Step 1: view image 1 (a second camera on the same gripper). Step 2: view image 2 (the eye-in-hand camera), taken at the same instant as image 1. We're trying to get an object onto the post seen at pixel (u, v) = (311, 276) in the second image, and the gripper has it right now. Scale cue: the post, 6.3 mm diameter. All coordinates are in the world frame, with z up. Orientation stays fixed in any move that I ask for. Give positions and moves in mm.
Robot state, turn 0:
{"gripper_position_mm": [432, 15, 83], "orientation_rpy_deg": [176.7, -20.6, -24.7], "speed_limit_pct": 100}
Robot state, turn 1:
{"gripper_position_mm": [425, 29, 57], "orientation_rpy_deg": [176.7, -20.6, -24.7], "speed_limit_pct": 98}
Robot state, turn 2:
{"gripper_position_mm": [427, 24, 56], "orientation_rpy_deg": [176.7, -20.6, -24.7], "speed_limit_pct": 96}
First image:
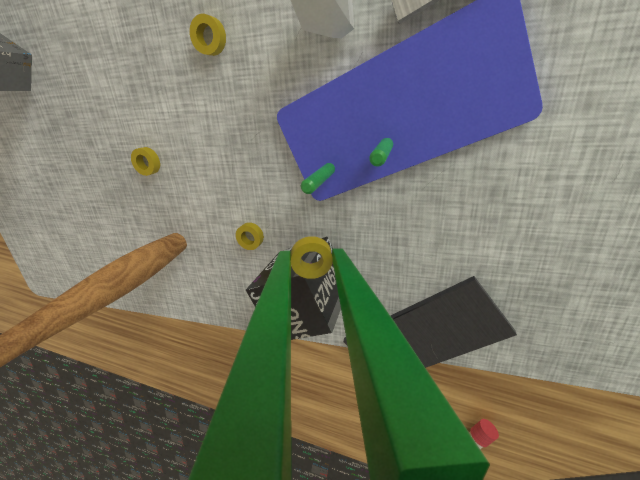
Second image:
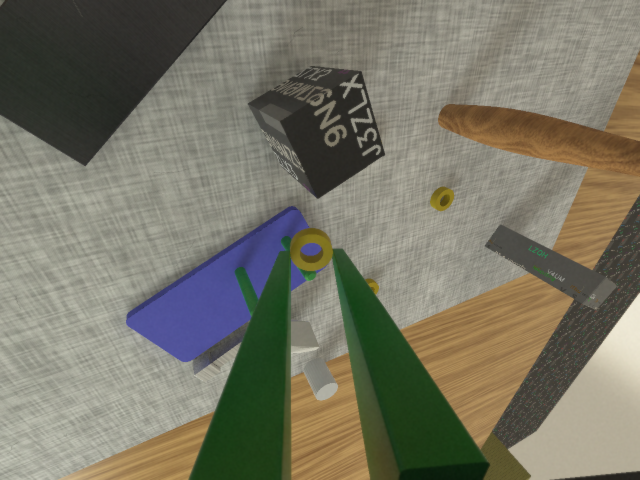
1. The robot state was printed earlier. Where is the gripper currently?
[427, 24, 56]
